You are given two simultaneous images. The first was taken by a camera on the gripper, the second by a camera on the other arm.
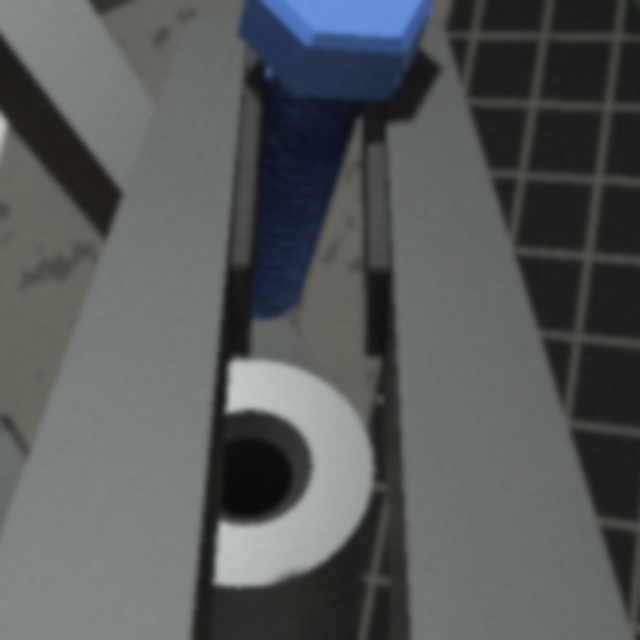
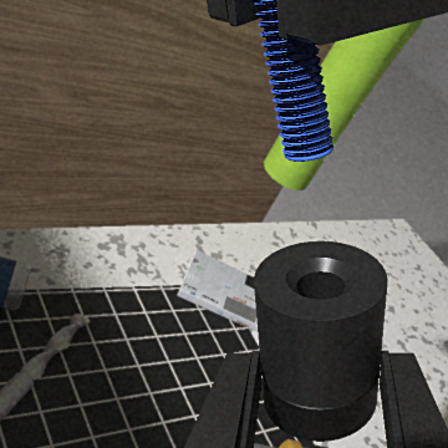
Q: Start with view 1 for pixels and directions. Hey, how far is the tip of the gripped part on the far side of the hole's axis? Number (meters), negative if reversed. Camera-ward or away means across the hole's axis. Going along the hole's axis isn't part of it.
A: 0.0017
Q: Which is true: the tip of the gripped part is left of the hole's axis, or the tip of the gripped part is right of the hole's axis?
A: right
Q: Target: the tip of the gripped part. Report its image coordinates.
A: [257, 286]
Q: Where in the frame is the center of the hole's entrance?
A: [247, 465]
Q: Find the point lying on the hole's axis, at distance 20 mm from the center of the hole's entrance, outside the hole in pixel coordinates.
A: [246, 334]
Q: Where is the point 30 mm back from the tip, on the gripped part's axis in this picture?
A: [332, 30]
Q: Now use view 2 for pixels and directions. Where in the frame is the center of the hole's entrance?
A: [320, 277]
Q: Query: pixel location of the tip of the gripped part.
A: [309, 153]
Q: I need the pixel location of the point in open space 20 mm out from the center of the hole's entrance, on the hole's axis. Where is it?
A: [320, 176]
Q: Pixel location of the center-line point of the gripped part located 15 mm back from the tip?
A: [291, 49]
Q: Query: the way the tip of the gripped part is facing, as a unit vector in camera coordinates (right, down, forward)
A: [0.15, 0.84, 0.53]
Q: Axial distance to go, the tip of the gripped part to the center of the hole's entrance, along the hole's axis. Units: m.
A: 0.0243 m
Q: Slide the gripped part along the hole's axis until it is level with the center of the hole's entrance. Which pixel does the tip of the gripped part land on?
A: [310, 280]
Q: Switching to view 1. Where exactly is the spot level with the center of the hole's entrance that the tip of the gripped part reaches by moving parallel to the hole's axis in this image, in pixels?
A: [258, 449]
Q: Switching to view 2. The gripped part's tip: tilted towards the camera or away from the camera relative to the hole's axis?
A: towards
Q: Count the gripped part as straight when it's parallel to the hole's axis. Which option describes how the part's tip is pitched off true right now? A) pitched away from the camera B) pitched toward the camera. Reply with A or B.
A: B
